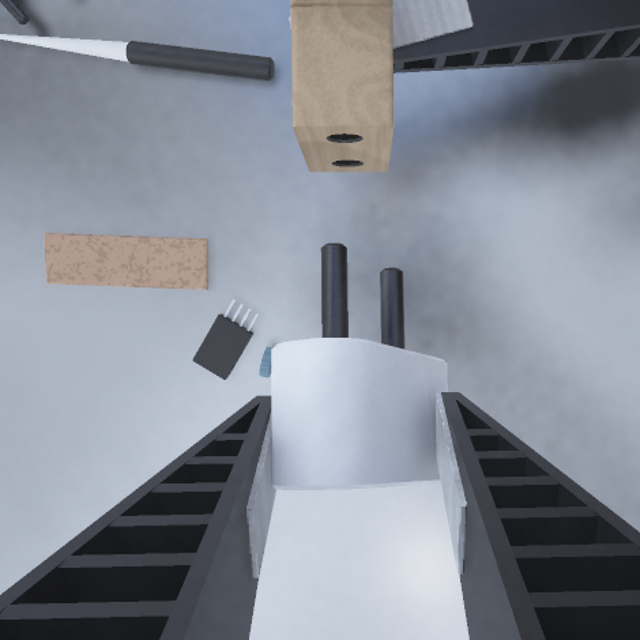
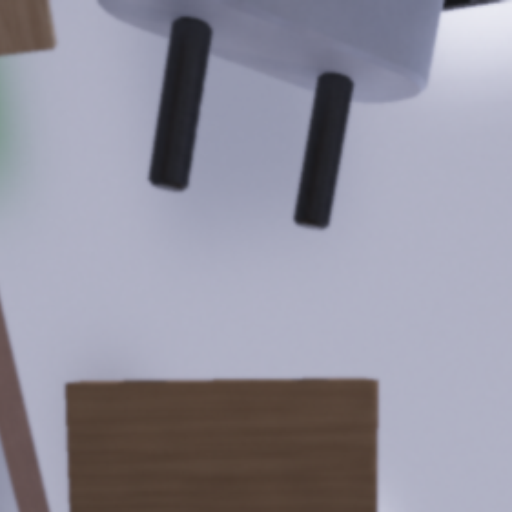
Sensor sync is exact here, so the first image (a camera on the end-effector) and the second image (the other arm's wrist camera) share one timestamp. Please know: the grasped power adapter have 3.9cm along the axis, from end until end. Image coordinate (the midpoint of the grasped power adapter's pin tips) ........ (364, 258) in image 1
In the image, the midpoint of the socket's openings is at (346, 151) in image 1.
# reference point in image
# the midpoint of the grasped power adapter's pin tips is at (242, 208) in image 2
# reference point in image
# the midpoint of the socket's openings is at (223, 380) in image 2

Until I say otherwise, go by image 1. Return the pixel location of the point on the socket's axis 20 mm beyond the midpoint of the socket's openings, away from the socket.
(348, 265)

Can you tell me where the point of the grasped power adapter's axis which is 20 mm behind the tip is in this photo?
(366, 371)

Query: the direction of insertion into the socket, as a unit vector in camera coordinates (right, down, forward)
[-0.01, -1.00, -0.05]

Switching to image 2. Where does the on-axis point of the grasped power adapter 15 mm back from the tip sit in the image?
(265, 69)

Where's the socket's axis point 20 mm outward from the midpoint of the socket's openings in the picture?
(220, 203)

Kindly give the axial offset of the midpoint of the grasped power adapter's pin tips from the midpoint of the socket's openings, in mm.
19.0 mm

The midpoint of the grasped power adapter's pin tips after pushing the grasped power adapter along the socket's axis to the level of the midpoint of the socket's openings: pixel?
(244, 380)

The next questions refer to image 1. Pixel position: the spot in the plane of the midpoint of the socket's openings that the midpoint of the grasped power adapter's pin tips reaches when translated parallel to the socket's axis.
(363, 148)

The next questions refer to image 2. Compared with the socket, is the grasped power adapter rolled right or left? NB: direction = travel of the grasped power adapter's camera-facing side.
Right

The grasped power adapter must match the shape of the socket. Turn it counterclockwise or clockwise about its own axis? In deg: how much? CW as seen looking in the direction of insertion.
Clockwise, 31°

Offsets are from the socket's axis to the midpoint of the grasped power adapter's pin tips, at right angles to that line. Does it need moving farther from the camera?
Yes.

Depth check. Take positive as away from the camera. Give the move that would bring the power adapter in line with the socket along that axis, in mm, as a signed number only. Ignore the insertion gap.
+3.0

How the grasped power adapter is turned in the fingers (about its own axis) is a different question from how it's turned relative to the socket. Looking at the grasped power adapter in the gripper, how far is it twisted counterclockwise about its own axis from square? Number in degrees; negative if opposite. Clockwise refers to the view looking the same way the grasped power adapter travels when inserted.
31

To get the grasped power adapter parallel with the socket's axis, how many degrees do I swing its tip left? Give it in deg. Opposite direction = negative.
-10

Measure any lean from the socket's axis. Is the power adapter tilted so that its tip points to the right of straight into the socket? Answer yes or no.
no

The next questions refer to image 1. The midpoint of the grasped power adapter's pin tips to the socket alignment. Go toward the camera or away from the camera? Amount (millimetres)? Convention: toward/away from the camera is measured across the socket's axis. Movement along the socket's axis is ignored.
Away, 2.5 mm
